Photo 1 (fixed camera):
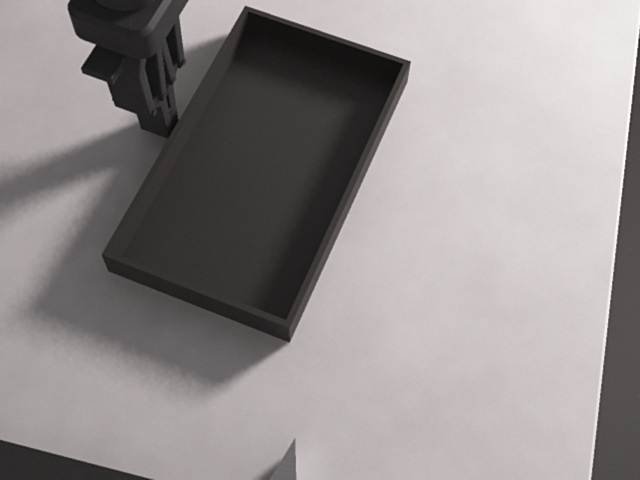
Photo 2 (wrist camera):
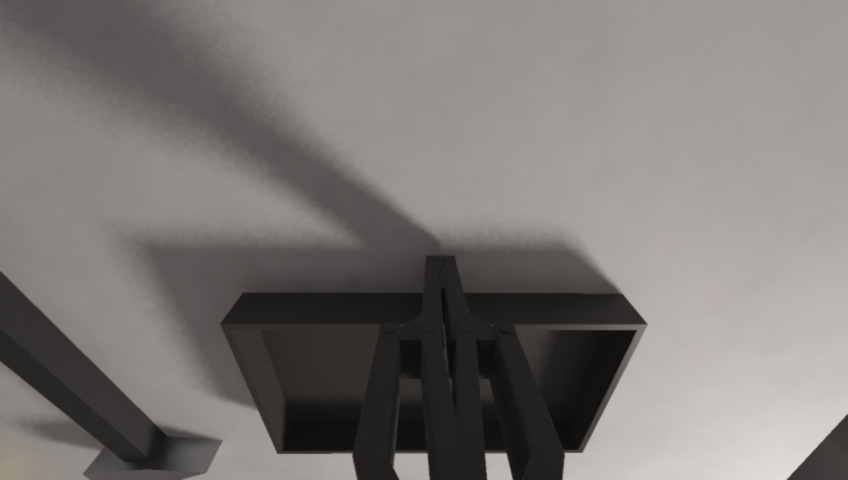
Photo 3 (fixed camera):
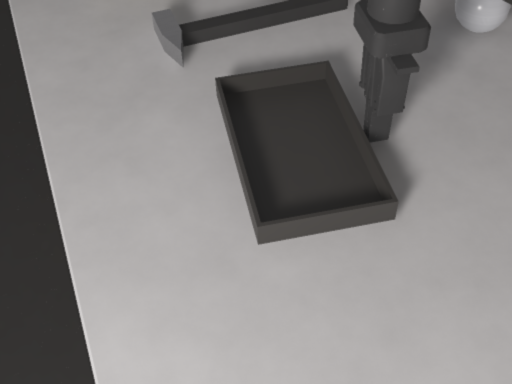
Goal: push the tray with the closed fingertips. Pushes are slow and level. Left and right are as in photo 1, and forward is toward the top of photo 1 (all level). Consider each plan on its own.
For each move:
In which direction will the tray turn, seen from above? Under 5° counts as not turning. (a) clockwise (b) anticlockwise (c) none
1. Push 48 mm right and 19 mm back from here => c
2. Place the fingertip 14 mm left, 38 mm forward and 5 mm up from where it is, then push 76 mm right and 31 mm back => a
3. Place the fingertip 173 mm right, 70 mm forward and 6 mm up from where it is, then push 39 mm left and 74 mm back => a
